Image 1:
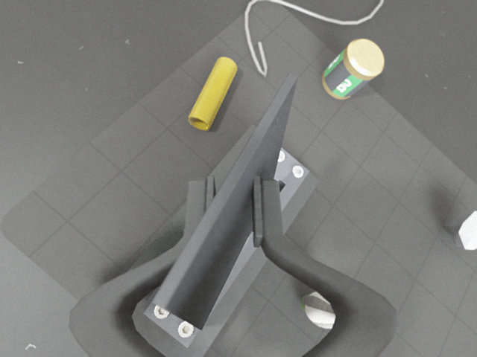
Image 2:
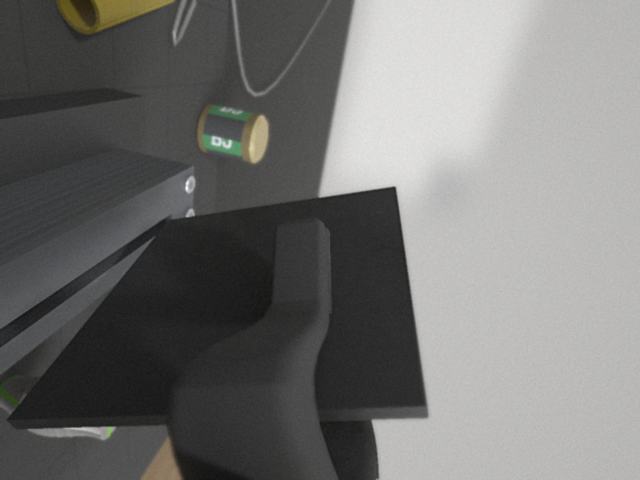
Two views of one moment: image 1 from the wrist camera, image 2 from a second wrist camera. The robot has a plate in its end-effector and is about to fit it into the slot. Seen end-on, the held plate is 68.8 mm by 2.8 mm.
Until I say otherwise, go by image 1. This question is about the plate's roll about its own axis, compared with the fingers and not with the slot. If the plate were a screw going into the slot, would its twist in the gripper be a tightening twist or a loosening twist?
It would be a tightening twist of 27 degrees.

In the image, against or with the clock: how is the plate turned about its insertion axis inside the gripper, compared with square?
with the clock

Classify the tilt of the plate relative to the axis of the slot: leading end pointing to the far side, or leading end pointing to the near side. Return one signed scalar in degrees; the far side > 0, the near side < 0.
13

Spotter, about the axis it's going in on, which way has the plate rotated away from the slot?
Counterclockwise

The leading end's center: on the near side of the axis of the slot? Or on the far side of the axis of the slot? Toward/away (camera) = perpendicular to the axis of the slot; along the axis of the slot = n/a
Near side

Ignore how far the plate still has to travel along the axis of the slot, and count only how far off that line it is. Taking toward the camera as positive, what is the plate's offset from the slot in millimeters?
7.4 mm

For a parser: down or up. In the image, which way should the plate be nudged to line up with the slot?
up

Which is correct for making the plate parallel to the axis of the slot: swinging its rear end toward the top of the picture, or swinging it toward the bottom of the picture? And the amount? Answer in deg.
17 degrees down
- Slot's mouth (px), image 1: (244, 234)
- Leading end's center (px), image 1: (237, 251)
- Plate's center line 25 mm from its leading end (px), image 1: (238, 232)
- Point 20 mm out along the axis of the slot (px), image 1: (258, 232)
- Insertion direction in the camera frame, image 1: [-0.25, 0.24, 0.94]
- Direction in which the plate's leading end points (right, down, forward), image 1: [0.00, 0.50, 0.86]
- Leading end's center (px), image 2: (113, 295)
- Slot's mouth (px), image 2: (104, 265)
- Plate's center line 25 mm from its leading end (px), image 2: (204, 285)
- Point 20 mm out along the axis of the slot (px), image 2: (170, 284)
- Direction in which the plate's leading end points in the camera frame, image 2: [-0.97, 0.12, 0.21]
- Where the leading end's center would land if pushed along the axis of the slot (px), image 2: (75, 284)
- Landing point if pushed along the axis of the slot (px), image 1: (231, 251)
